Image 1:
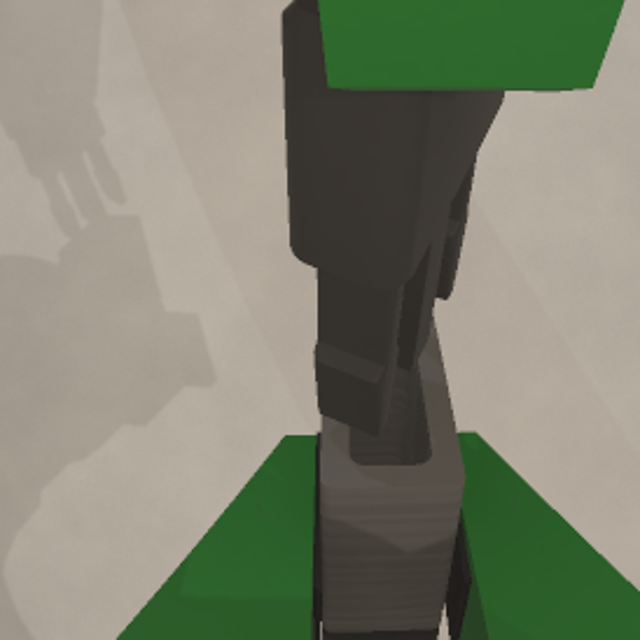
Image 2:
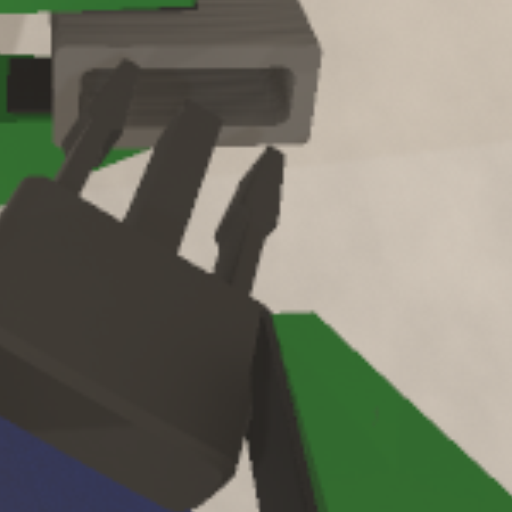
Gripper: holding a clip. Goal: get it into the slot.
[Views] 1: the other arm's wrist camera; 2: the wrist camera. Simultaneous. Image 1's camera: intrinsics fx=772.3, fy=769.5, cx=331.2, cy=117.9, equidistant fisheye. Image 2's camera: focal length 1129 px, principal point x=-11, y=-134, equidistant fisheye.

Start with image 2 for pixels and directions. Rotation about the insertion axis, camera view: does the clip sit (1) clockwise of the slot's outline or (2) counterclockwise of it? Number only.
1
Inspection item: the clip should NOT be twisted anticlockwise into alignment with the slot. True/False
False
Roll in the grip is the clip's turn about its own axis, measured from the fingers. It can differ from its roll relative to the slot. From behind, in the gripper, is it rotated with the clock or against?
with
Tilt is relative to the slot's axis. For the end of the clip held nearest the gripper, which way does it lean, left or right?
left
